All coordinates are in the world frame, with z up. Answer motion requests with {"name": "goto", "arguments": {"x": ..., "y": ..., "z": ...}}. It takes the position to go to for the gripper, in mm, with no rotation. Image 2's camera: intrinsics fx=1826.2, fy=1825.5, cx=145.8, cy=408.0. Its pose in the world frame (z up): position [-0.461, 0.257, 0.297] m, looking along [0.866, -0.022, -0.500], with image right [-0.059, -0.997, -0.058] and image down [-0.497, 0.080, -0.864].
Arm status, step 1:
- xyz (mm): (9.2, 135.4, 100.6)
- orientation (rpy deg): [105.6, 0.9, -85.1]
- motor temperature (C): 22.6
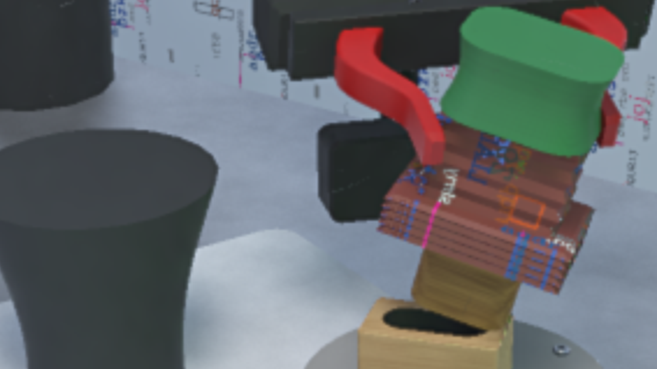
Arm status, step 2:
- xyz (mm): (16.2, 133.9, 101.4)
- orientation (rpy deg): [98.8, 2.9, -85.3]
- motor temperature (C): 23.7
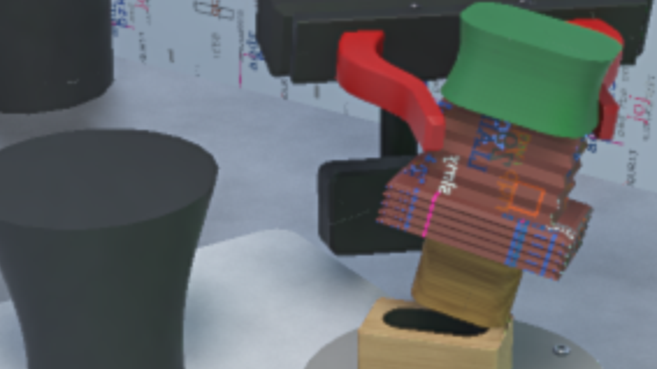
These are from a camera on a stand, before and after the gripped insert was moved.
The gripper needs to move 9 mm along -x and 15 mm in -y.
{"name": "goto", "arguments": {"x": 7.2, "y": 118.9, "z": 101.4}}
